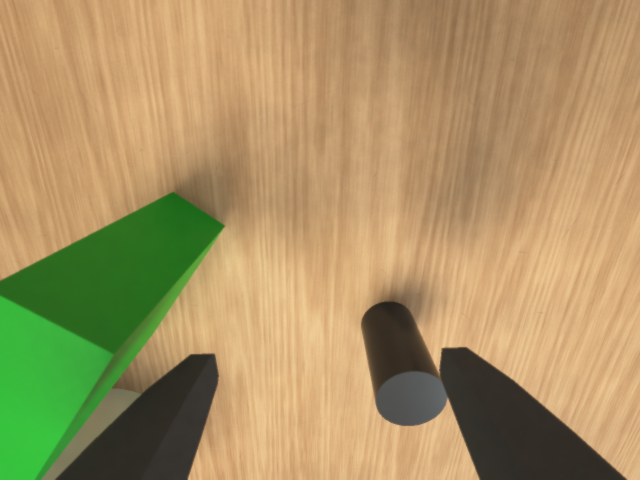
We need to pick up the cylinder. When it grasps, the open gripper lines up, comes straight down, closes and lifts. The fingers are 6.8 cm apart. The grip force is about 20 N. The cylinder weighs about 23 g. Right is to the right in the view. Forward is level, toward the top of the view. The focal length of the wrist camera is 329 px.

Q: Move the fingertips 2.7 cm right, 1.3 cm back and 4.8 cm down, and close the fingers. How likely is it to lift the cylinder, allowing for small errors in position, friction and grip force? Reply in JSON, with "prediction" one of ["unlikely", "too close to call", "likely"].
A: {"prediction": "too close to call"}
